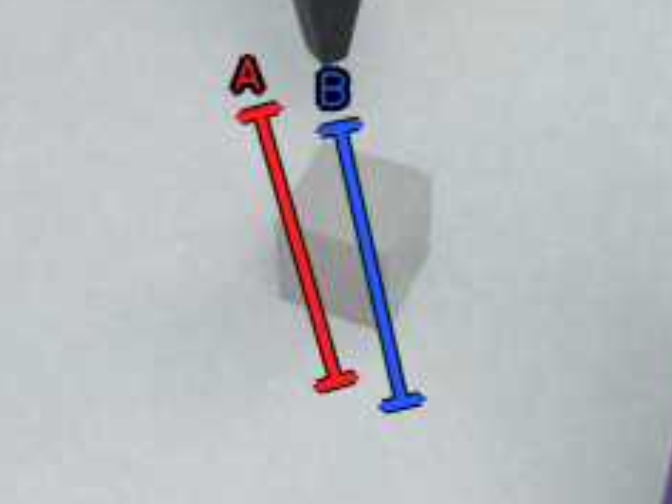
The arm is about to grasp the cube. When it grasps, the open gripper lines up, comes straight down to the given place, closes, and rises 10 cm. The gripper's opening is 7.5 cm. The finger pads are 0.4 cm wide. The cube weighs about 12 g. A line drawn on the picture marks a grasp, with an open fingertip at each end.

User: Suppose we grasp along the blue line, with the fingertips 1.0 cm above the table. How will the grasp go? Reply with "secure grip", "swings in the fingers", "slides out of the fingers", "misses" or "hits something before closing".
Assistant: secure grip
